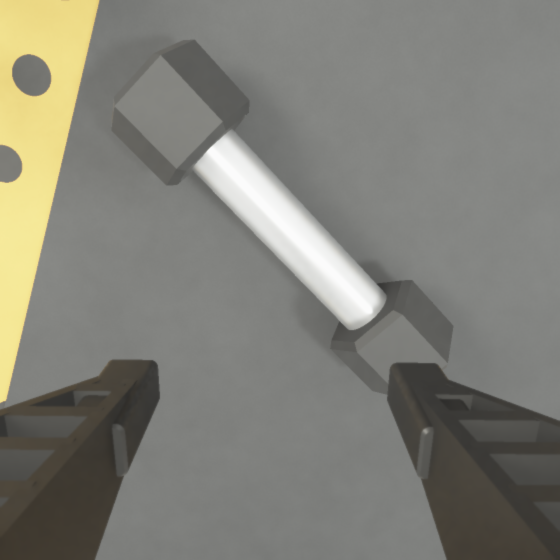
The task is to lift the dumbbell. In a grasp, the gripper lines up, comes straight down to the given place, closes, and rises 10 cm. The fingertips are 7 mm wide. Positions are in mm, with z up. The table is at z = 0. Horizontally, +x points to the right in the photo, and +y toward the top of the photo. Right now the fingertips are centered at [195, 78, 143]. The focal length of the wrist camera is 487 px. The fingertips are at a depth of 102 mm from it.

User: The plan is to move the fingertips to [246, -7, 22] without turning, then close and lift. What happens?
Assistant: The fingers miss it, and close on air.

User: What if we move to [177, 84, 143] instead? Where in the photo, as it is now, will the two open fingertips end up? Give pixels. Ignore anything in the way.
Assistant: [71, 355] and [304, 358]

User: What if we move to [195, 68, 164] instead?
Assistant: [135, 489] and [410, 491]

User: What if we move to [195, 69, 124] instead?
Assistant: [178, 376] and [370, 378]

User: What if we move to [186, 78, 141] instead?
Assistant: [118, 378] and [344, 380]

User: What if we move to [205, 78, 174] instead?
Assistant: [176, 484] and [499, 487]

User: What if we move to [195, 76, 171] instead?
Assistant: [118, 478] and [426, 481]

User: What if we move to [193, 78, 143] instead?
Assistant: [150, 380] and [378, 383]
